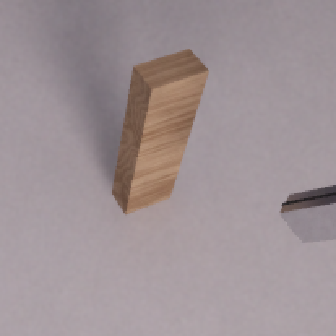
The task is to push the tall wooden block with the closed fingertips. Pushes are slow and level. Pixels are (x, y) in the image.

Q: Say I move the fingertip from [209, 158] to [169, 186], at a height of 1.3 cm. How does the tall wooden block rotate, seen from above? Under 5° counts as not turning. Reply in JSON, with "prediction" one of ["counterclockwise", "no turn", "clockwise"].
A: {"prediction": "clockwise"}
